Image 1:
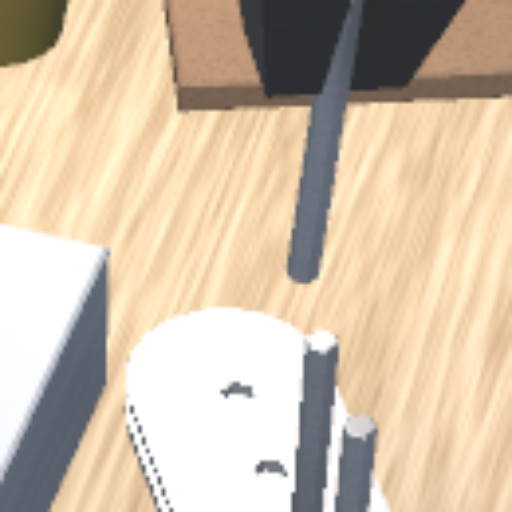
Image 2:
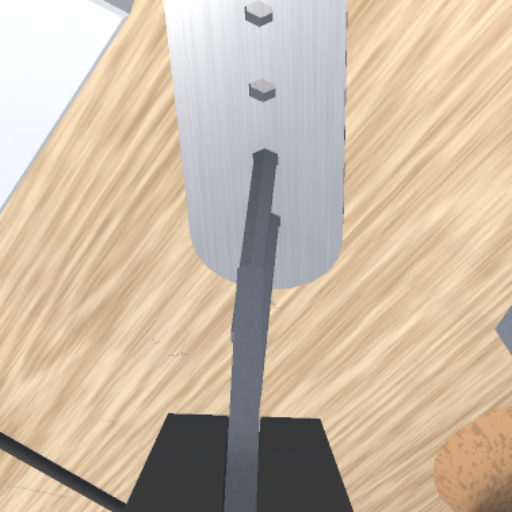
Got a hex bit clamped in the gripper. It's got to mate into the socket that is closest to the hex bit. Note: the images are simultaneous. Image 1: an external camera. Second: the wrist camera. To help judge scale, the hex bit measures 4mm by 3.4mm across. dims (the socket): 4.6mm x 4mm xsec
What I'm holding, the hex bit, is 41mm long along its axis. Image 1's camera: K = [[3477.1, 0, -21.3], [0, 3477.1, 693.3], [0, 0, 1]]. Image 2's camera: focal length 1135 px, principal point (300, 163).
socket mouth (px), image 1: (270, 471)
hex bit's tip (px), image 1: (302, 274)
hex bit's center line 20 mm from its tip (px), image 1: (322, 143)
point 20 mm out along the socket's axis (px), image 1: (279, 357)
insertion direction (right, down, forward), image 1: [0.01, 0.64, 0.77]
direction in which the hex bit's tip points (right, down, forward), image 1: [-0.05, 0.65, 0.76]
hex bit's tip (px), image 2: (250, 272)
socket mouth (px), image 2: (262, 90)
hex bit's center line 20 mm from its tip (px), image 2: (245, 400)
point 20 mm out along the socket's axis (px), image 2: (250, 181)
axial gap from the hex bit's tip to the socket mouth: 35.1 mm
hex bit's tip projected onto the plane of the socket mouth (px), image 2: (271, 100)
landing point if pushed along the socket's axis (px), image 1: (285, 480)

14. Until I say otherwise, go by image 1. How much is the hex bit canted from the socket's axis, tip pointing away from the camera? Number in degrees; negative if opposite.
-1

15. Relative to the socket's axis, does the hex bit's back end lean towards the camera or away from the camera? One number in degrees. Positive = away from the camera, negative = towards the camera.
1

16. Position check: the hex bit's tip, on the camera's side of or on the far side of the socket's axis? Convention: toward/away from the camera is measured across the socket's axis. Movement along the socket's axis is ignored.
camera's side

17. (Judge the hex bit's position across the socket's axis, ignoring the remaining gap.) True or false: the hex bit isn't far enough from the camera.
True

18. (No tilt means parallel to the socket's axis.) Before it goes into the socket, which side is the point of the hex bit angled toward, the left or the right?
It's angled toward the left.

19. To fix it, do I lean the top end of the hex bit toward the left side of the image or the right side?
Left side

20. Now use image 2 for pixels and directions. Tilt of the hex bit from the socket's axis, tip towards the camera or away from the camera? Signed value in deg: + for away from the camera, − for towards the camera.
1

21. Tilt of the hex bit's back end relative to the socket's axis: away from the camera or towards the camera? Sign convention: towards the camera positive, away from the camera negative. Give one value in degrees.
1
